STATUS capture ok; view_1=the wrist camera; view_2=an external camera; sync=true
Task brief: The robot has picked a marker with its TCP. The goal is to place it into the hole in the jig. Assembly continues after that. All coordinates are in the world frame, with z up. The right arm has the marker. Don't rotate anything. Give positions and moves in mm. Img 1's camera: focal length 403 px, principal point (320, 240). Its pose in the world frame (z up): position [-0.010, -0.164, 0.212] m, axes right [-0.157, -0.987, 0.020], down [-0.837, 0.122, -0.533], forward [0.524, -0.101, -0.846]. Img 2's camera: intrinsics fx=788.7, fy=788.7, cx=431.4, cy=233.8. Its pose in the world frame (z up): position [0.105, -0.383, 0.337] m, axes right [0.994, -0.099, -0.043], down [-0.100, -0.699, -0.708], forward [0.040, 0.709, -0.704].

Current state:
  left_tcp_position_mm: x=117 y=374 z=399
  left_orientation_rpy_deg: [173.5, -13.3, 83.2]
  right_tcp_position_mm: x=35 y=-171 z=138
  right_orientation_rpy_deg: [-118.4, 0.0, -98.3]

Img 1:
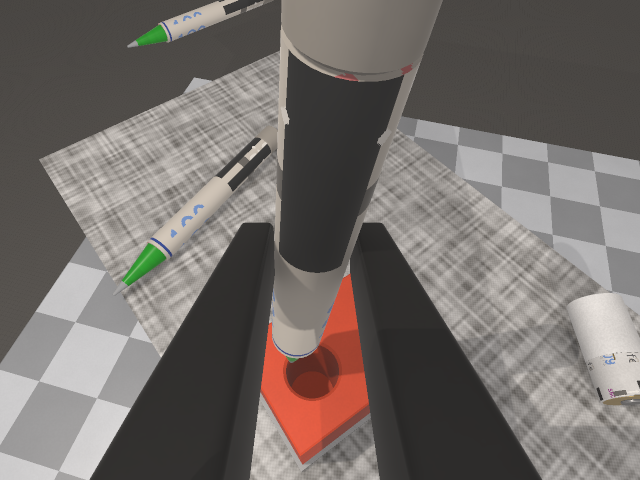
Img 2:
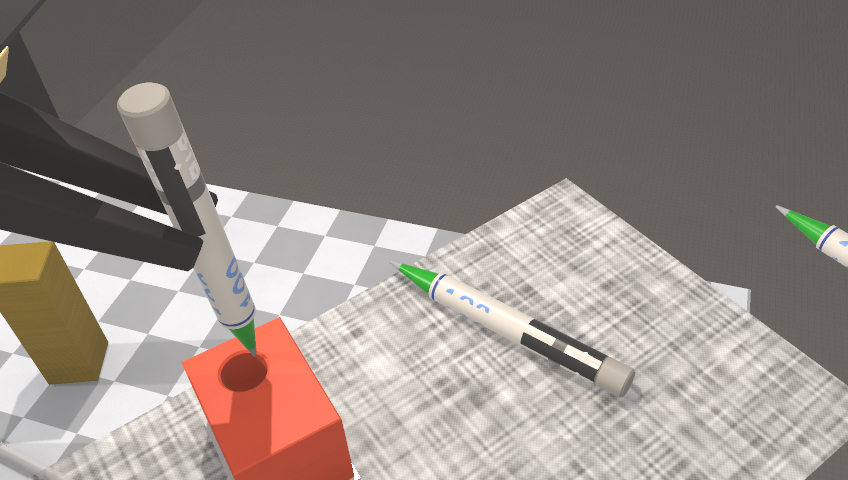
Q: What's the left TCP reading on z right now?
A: 399 mm
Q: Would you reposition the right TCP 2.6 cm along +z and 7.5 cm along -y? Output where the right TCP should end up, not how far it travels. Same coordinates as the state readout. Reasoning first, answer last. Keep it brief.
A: Now at x=35 y=-171 z=138
Move by x=0 y=-75 z=26
x: 35 + 0 = 35
y: -171 - 75 = -246
z: 138 + 26 = 164
Answer: x=35 y=-246 z=164
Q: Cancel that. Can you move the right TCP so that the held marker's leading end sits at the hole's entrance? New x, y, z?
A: x=30 y=-179 z=138
